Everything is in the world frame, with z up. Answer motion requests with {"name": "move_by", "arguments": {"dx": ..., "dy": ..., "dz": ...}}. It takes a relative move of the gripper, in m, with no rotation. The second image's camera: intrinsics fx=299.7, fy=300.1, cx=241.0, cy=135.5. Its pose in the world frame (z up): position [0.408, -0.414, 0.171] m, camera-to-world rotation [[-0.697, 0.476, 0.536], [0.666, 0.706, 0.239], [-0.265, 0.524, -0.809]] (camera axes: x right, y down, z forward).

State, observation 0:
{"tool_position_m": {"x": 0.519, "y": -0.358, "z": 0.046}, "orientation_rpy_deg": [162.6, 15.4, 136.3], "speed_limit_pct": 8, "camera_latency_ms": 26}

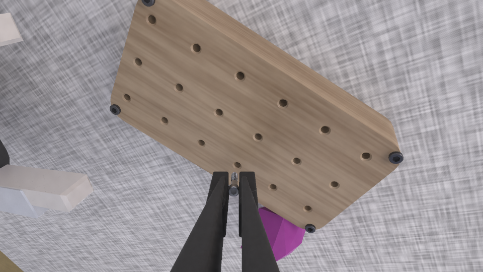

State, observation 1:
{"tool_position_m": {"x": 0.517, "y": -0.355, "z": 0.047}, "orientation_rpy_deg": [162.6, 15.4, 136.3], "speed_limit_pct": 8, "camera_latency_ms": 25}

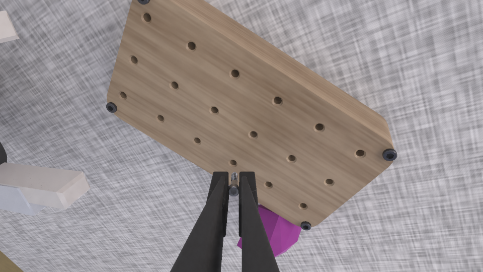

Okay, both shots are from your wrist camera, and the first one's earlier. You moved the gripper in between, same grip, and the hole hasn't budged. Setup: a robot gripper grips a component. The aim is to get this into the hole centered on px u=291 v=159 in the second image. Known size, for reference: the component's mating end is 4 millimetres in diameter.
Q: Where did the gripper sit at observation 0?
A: {"x": 0.519, "y": -0.358, "z": 0.046}
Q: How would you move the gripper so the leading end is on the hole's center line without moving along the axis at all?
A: {"name": "move_by", "arguments": {"dx": -0.035, "dy": 0.012, "dz": 0.000}}
